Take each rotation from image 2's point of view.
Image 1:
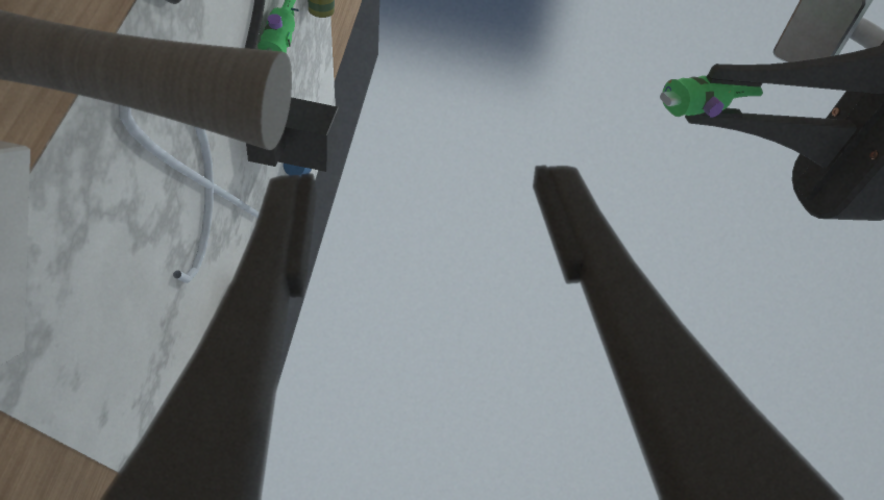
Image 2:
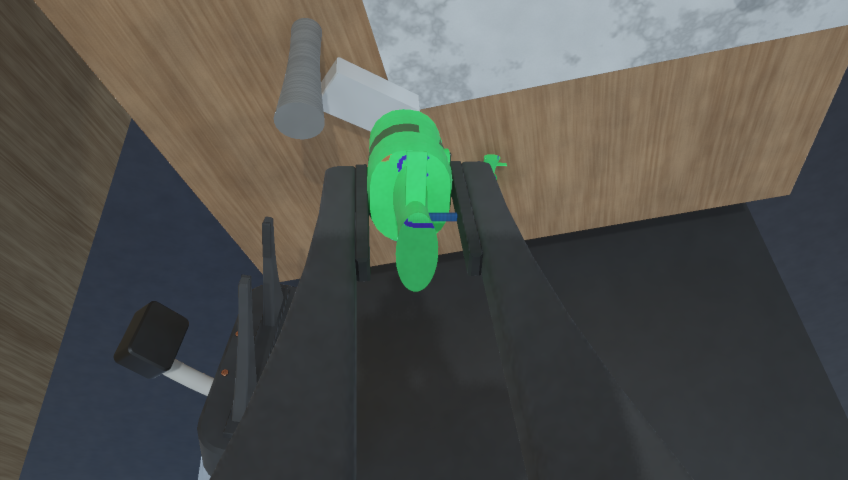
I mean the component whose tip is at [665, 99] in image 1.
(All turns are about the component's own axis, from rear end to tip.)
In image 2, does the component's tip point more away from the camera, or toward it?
Away
